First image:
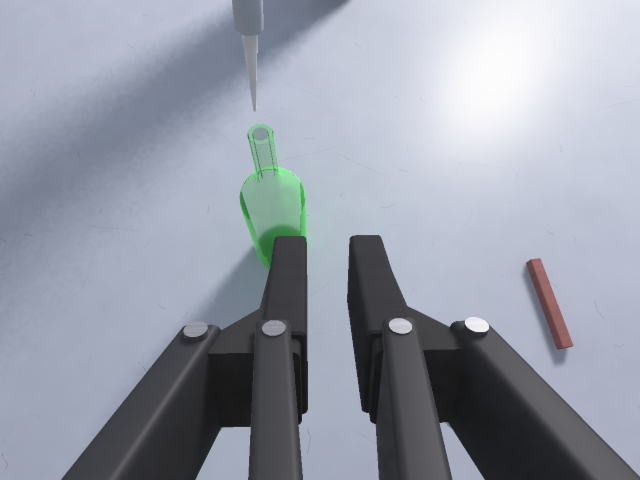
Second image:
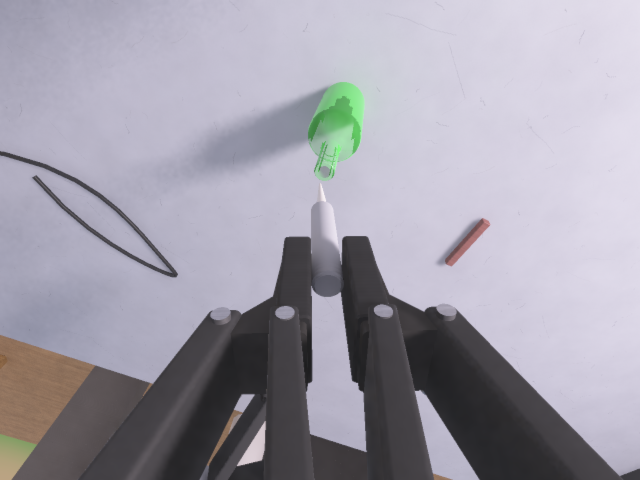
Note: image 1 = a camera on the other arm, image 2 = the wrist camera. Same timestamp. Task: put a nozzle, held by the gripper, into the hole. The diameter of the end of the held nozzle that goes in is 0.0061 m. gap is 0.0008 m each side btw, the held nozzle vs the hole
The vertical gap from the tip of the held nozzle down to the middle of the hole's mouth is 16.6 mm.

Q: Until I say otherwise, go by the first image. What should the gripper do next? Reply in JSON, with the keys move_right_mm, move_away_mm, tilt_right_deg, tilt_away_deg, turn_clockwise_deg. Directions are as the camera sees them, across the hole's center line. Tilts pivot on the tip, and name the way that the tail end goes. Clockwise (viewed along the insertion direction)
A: {"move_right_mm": 0.5, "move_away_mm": -0.1, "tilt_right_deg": -6, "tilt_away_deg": -10, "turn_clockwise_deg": 0}
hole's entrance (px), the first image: [260, 134]
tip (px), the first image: [254, 110]
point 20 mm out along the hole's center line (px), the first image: [254, 105]
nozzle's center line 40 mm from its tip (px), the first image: [248, 21]
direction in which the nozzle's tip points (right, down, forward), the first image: [-0.07, 0.56, 0.82]
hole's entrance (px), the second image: [324, 172]
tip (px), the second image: [320, 184]
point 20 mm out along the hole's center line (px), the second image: [319, 187]
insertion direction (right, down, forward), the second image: [0.13, -0.59, 0.80]
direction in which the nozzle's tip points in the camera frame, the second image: [-0.03, -0.48, 0.88]
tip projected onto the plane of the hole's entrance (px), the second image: [323, 171]
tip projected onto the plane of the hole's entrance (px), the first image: [259, 133]
